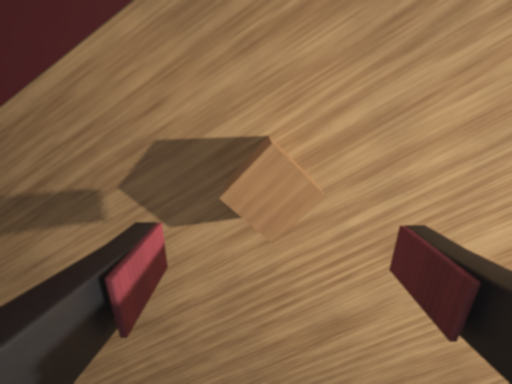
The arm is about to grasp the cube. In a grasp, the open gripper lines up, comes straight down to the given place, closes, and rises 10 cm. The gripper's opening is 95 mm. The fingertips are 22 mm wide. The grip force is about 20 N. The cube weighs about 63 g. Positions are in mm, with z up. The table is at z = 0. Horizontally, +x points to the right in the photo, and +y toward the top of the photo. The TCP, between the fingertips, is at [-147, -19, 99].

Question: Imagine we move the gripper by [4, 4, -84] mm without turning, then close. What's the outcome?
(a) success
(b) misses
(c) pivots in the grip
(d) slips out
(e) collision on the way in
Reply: a

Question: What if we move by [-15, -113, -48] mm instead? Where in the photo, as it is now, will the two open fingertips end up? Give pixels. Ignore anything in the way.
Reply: [188, 338] and [310, 339]

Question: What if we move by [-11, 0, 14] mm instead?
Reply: [121, 265] and [384, 268]

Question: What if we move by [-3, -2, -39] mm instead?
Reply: [185, 212] and [349, 214]

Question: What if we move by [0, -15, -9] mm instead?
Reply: [176, 263] and [376, 265]

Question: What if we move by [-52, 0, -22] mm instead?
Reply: [79, 221] and [266, 223]

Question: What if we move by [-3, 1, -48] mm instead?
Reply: [189, 201] and [344, 203]

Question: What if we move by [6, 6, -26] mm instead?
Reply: [194, 207] and [379, 209]
